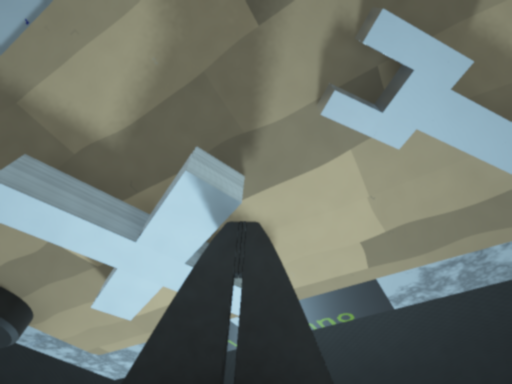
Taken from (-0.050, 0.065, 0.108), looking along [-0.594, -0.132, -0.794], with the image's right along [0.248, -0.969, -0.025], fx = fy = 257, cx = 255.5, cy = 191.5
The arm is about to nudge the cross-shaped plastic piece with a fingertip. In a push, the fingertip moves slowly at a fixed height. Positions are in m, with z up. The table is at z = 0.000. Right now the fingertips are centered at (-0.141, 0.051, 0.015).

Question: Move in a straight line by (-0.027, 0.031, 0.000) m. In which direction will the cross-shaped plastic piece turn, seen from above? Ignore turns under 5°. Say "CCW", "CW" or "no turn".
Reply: CCW

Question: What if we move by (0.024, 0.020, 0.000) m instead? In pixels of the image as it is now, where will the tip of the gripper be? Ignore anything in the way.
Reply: (210, 177)

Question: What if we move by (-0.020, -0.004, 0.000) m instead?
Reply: (242, 250)
